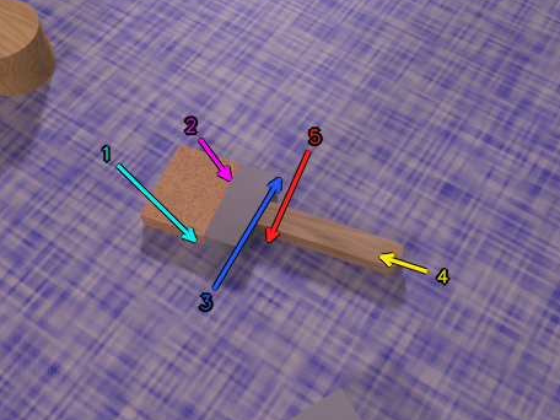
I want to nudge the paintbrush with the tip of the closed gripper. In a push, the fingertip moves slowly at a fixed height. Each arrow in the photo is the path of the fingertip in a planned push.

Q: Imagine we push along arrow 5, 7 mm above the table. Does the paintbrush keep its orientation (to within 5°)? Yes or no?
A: No
